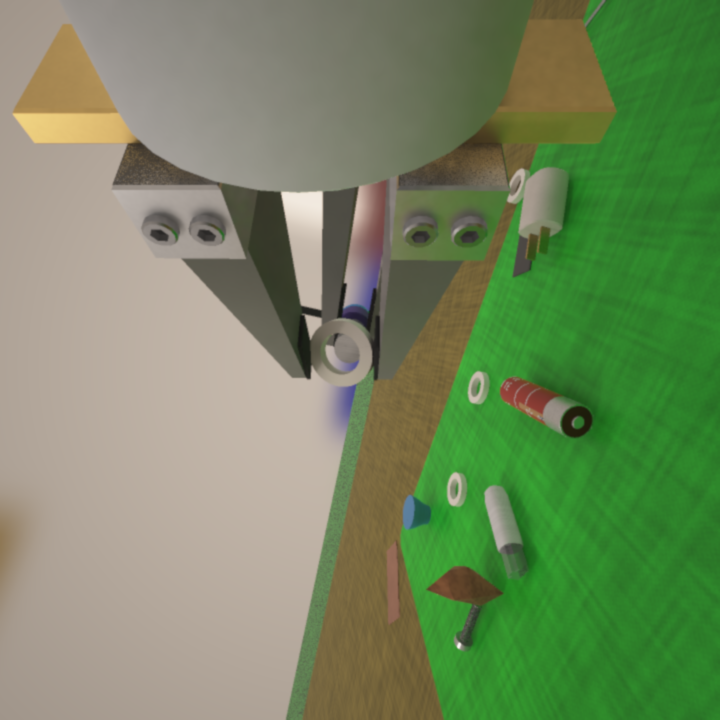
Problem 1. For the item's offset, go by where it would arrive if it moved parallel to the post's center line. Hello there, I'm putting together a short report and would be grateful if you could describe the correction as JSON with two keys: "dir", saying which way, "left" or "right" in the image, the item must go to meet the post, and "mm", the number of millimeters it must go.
{"dir": "right", "mm": 1.6}
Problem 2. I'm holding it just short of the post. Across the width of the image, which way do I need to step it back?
To the right.
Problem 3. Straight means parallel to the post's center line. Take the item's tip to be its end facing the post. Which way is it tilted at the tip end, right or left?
right
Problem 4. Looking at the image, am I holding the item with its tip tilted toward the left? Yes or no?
No
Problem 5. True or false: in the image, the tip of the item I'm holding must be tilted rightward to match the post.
False
